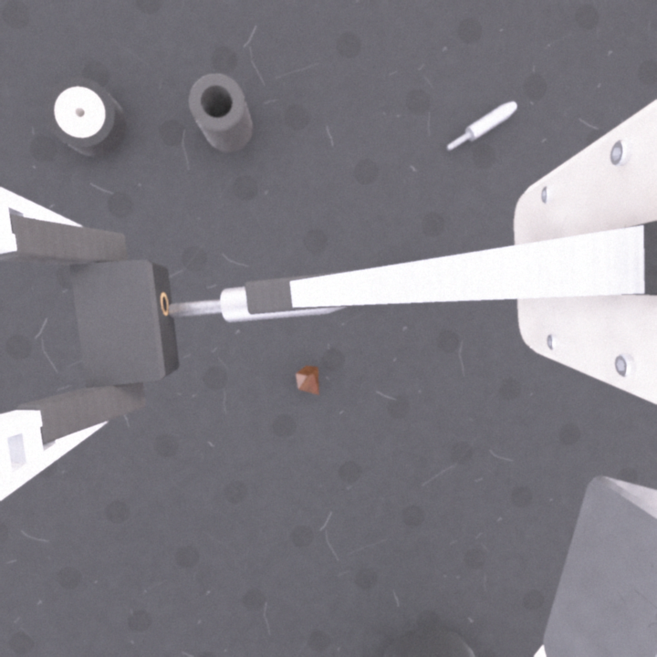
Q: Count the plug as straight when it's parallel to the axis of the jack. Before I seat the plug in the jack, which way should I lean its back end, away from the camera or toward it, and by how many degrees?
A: Away from the camera, by 17 degrees.

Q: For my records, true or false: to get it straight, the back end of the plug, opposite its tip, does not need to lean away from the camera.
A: False

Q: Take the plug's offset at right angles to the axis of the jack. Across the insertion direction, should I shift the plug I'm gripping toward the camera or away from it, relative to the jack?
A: I should shift it toward the camera.

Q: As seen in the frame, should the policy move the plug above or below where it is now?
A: Above

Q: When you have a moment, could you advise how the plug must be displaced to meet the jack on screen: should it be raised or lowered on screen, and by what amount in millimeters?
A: Raised, 2 mm
